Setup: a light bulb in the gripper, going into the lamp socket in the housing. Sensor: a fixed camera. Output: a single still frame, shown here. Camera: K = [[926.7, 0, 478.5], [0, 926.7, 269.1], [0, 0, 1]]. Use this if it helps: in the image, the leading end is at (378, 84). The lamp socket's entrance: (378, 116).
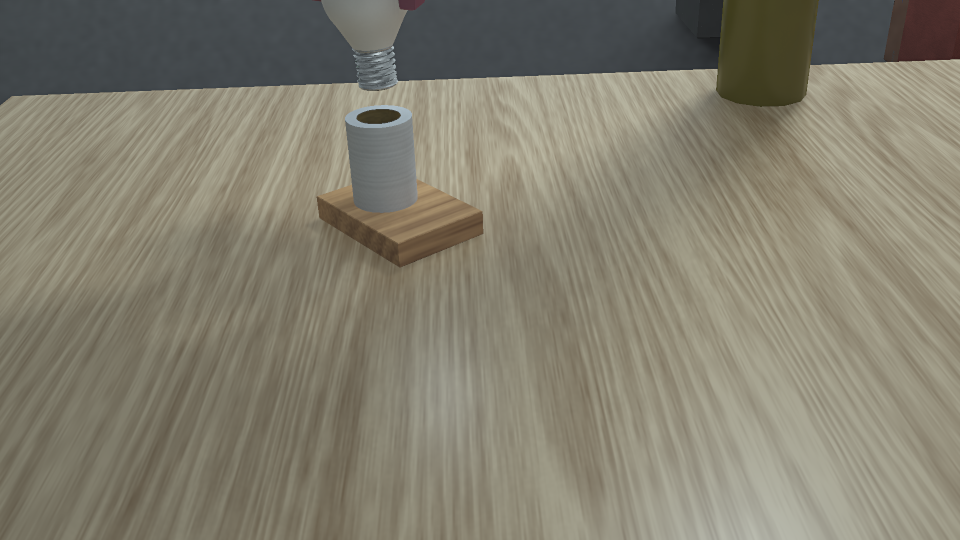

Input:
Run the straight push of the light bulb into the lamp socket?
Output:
Not yet. Tilt the light bulb's upper end 2.7 degrees right, pivoting on its leading end. Move the light bulb 1 mm left and 7 mm to the near side. Then push it straight in.
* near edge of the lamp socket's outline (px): (379, 123)
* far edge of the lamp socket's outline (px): (377, 109)
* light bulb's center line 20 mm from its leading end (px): (371, 37)
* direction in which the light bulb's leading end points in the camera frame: [0.08, 0.87, 0.49]
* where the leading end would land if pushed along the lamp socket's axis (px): (380, 110)
